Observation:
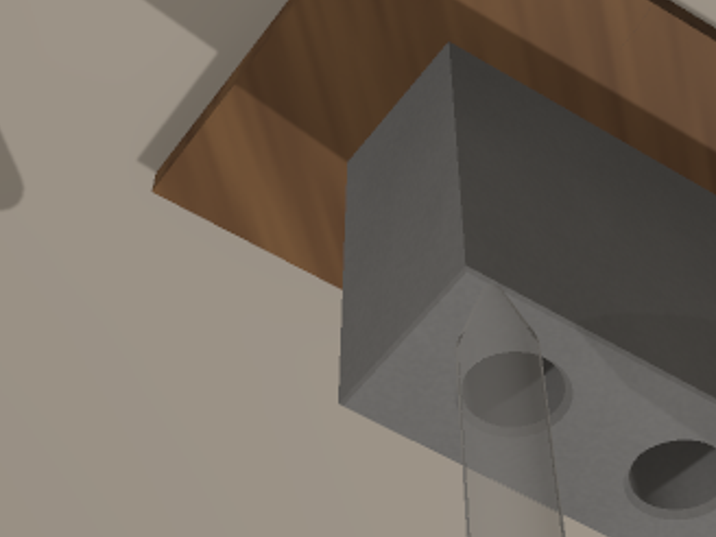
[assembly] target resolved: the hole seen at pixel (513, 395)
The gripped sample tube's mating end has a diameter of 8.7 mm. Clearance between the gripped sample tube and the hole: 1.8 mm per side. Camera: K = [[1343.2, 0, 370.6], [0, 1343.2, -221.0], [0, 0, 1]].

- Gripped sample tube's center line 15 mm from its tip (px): [503, 407]
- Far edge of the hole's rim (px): [517, 432]
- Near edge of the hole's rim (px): [510, 357]
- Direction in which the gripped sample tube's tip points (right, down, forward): [0.01, -0.40, 0.91]
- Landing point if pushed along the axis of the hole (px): [488, 250]
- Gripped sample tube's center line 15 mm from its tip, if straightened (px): [503, 407]

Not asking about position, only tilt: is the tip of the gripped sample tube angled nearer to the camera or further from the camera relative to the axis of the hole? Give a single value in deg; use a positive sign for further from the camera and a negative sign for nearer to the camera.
0

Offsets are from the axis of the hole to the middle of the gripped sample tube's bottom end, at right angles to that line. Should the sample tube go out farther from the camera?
Yes

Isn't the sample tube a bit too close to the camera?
Yes
